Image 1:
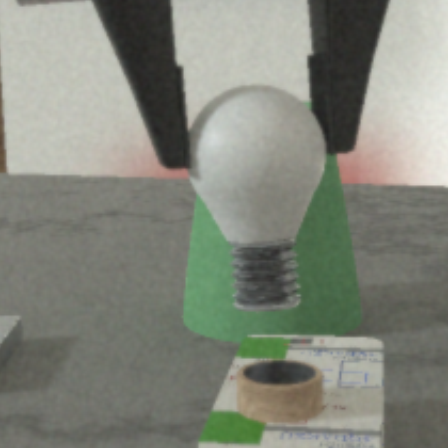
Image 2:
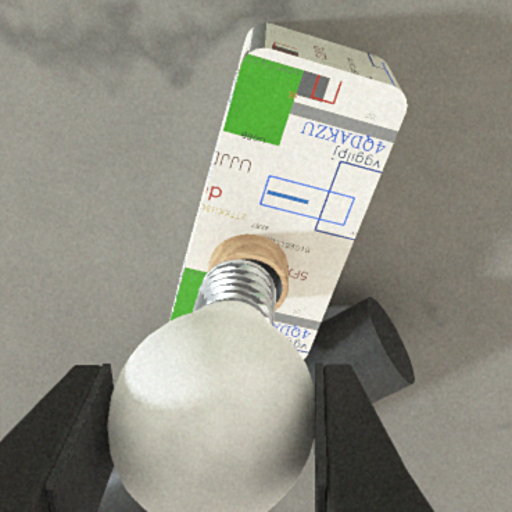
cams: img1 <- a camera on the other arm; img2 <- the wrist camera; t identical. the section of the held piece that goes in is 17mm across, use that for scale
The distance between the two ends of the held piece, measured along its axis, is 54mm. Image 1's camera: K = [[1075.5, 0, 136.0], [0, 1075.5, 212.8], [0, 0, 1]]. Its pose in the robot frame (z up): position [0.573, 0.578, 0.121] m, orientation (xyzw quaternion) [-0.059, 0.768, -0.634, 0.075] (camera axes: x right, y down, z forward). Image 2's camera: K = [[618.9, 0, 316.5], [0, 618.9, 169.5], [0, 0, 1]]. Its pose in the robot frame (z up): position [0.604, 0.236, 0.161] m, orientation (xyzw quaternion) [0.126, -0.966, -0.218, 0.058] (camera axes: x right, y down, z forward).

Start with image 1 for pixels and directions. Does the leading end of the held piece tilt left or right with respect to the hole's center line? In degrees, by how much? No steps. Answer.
right, 3.4 deg
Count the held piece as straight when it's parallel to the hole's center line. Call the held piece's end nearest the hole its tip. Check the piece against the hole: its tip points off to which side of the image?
Right
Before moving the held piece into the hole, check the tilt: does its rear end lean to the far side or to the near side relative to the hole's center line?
far side
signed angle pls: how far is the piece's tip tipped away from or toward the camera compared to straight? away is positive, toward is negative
-3.9°
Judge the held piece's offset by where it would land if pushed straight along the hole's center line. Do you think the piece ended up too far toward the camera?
No
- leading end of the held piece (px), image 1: (266, 305)
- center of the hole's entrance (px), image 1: (279, 372)
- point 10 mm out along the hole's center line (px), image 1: (278, 332)
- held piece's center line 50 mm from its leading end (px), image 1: (250, 102)
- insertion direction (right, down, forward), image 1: [0.04, 0.98, 0.19]
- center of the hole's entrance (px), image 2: (247, 288)
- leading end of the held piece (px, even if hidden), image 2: (238, 290)
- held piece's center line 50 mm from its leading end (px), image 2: (203, 476)
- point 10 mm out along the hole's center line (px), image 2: (245, 313)
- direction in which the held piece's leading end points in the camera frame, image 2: [-0.01, -0.36, 0.93]
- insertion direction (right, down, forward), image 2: [-0.06, -0.44, 0.90]
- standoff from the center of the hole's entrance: 14.1 mm
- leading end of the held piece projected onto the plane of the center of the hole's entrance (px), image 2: (242, 255)
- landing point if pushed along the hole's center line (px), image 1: (268, 359)
